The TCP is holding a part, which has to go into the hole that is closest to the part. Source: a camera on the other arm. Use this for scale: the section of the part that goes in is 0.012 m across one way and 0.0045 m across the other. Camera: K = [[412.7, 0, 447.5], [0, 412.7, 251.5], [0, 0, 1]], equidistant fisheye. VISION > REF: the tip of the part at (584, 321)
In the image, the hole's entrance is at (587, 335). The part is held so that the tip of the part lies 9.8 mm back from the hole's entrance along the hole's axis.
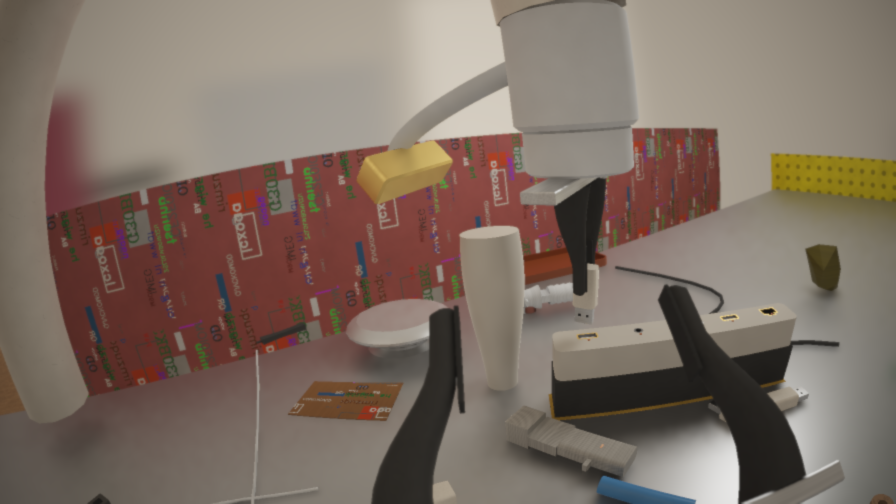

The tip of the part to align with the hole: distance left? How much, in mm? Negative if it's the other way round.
-2
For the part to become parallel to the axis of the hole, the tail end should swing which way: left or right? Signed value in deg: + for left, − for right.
3
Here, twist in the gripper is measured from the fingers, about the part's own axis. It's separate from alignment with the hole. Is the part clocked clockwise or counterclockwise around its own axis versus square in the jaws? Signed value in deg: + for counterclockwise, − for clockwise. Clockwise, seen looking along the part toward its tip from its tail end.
0
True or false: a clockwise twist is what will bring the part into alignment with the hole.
False
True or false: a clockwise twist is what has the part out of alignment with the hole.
True
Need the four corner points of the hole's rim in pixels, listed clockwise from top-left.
(577, 334), (595, 333), (597, 336), (578, 338)
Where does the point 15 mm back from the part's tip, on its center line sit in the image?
(585, 301)
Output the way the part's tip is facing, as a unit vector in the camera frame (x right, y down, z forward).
[0.09, 0.94, 0.32]
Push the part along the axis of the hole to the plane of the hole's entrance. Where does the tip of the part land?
(583, 334)
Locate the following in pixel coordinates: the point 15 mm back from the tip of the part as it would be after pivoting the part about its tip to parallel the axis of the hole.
(584, 301)
